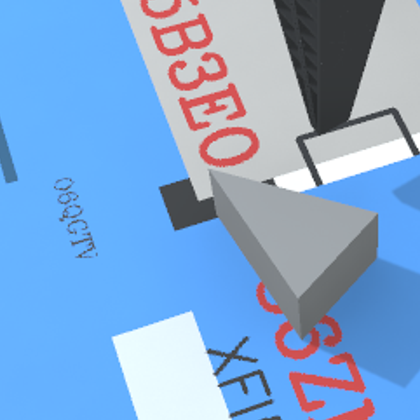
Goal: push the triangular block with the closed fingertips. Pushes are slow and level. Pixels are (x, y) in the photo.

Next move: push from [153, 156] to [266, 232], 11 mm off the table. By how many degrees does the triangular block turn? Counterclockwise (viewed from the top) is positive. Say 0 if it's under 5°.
0

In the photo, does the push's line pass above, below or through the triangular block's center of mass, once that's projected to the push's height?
Through it

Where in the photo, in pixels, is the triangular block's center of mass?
[296, 247]

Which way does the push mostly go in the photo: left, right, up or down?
right
